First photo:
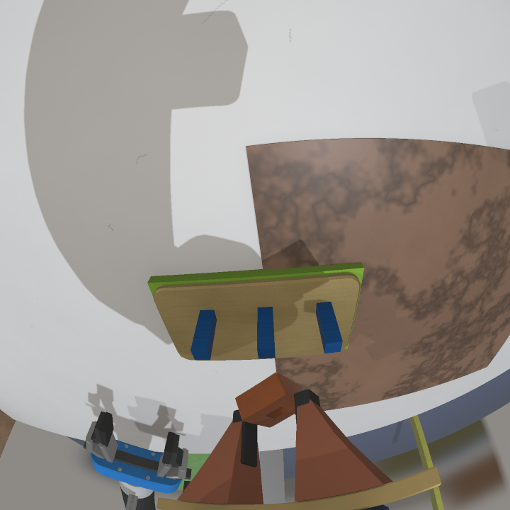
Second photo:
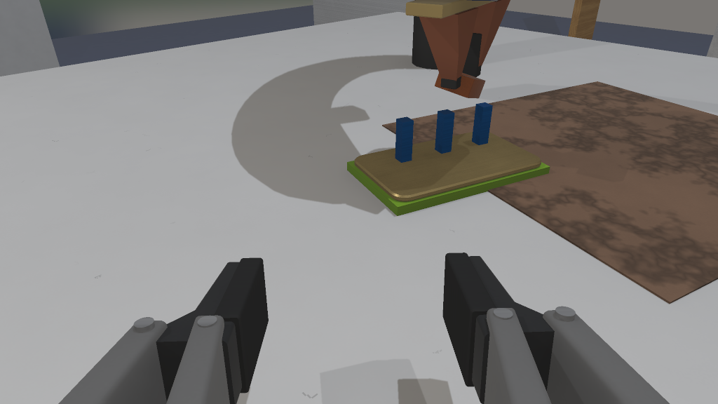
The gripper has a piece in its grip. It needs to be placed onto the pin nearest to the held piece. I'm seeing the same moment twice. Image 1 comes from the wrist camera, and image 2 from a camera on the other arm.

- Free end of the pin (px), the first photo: [266, 353]

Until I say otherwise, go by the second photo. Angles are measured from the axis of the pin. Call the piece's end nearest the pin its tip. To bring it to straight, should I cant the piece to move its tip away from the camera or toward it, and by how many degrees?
Tip away from the camera, 11.3°

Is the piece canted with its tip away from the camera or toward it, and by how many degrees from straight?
Tip toward the camera, 11.3°
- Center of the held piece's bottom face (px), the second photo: [456, 92]

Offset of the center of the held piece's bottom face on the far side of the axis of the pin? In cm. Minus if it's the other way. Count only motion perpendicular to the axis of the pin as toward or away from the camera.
-0.7

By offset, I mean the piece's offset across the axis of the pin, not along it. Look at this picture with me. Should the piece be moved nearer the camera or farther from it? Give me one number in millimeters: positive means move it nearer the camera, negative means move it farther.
-7 mm

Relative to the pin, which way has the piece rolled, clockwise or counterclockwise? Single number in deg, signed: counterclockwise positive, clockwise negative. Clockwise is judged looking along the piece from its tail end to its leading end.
29.7

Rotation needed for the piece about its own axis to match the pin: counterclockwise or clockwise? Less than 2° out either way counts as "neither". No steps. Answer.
Clockwise
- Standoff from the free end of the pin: 1.5 cm
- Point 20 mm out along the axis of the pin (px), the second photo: [448, 80]

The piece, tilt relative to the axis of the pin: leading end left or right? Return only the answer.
Left

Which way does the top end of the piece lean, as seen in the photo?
Right
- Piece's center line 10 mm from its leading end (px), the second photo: [462, 76]
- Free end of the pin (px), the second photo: [446, 111]
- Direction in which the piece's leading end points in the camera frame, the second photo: [-0.28, 0.89, 0.35]
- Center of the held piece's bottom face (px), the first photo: [268, 391]
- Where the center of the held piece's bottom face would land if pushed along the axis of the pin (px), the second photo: [454, 116]
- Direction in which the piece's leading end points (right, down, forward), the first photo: [-0.30, -0.49, 0.82]
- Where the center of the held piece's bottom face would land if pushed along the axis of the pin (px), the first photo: [268, 364]
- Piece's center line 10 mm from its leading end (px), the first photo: [276, 410]
